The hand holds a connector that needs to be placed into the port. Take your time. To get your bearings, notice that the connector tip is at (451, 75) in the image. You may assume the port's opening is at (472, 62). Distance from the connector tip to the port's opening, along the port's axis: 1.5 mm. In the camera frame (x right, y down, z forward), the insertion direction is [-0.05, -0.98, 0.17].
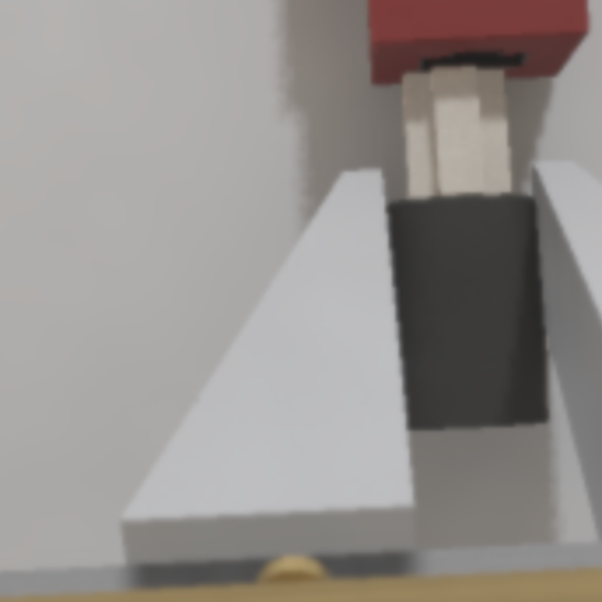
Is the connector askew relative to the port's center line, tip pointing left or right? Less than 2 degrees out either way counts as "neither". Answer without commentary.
neither
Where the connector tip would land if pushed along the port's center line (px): (450, 63)
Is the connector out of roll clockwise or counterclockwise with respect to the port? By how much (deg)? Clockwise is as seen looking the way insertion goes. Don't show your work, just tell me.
0 degrees
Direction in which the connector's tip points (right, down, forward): [-0.05, -0.98, 0.17]
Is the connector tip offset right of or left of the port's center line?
Left
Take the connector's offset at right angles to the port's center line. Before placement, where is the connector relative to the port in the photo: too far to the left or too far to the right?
It's too far to the left.
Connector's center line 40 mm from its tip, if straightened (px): (472, 418)
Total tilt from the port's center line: 0 degrees
